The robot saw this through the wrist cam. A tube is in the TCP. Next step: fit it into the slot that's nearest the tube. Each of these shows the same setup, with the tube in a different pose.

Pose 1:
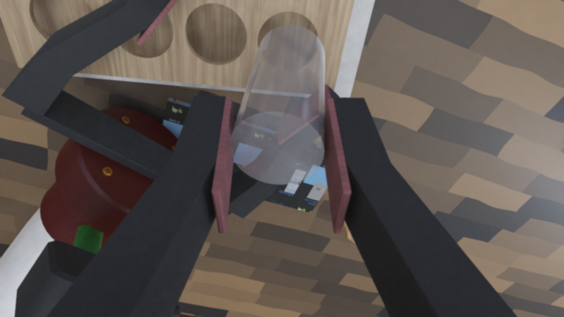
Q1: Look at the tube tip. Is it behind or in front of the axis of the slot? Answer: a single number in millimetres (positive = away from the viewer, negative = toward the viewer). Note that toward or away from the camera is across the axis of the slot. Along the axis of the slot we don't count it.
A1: -5.8
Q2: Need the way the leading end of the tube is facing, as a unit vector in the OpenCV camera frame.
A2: [0.09, -0.66, 0.75]
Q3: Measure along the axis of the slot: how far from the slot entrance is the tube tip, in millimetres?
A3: 30.8 mm

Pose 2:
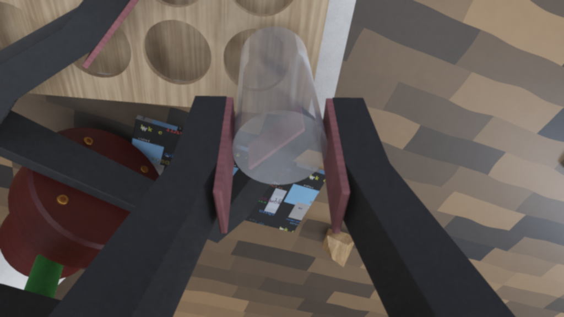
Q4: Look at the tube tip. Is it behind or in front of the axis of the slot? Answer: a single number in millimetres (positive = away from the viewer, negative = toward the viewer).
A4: -7.0
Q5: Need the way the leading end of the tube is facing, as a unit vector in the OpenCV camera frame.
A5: [-0.04, -0.65, 0.76]
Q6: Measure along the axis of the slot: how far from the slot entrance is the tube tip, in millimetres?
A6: 12.0 mm

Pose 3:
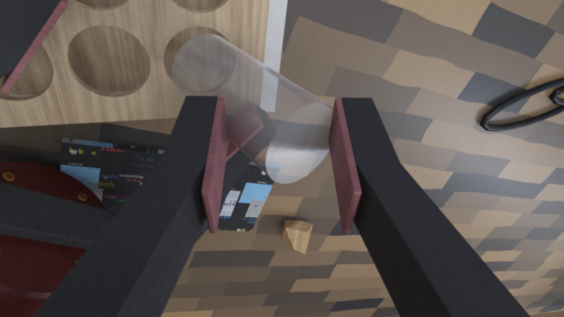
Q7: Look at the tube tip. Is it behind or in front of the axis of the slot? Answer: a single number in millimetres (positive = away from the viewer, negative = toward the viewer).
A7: -2.5
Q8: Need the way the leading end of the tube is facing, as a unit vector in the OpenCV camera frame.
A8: [-0.61, -0.52, 0.60]
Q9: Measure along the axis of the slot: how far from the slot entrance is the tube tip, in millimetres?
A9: 11.6 mm

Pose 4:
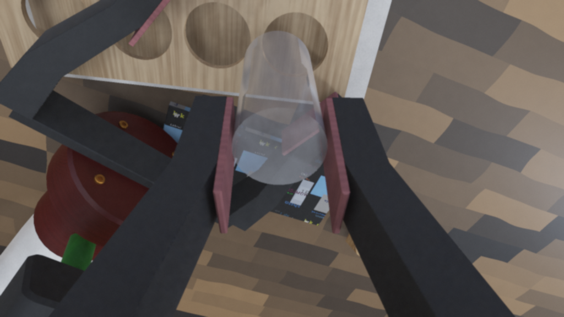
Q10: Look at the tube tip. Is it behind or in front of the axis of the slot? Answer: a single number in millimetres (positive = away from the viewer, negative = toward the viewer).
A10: 1.0
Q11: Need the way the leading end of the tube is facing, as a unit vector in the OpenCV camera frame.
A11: [-0.02, -0.62, 0.79]
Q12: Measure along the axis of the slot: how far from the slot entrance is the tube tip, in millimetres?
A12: 16.5 mm

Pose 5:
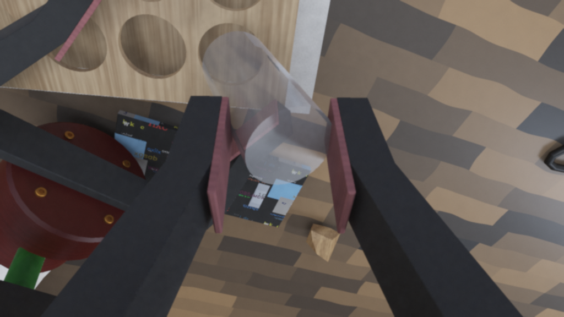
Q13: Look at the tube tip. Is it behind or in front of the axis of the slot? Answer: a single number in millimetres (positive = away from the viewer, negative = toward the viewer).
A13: -5.3
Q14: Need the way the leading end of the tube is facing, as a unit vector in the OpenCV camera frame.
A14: [-0.35, -0.59, 0.73]
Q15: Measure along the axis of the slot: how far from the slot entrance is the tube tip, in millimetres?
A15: 18.9 mm

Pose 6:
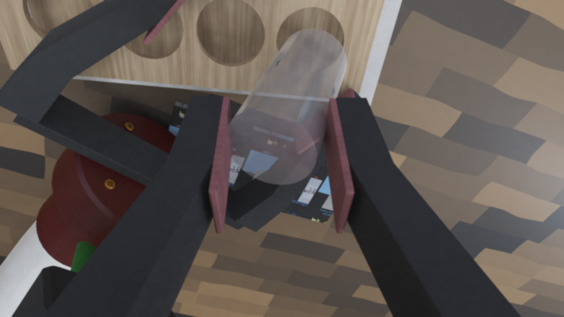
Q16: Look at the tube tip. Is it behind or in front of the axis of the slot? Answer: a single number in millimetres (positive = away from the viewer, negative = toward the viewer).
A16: 2.0
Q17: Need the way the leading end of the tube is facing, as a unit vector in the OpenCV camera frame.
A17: [0.28, -0.62, 0.74]
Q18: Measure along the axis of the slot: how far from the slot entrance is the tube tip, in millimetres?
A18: 15.3 mm

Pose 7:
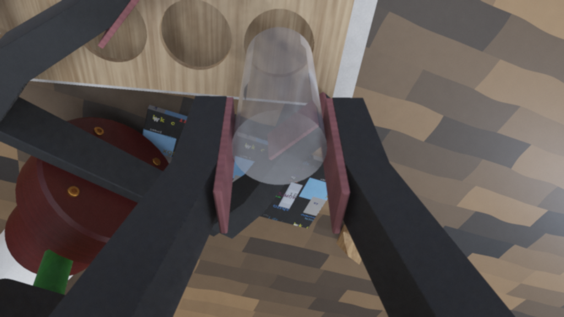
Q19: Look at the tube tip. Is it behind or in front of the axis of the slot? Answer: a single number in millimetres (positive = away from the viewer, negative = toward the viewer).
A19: 3.0
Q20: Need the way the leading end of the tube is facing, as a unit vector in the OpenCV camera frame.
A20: [0.00, -0.64, 0.77]
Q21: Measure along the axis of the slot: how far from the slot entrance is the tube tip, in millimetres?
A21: 7.5 mm

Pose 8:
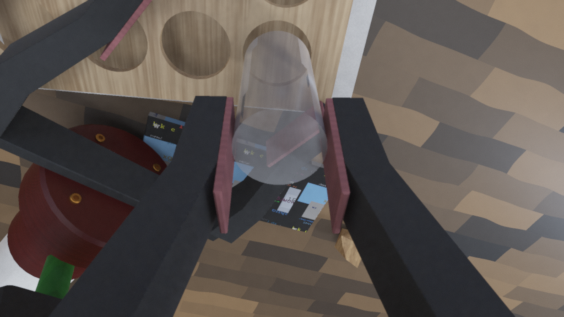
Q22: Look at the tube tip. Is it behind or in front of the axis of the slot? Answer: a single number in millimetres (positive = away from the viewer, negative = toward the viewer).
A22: 0.0
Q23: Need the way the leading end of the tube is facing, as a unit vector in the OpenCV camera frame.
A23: [-0.02, -0.62, 0.79]
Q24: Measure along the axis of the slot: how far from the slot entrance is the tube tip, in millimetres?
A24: 8.0 mm
